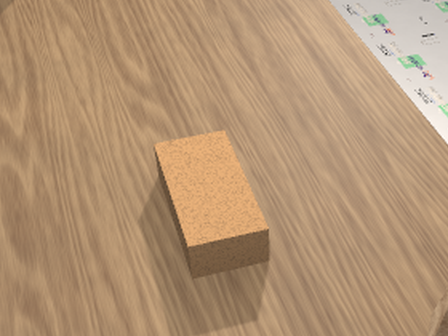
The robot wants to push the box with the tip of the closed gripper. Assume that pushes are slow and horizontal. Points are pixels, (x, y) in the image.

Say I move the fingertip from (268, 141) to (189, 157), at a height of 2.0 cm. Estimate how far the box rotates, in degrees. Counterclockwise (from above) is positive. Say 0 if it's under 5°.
31
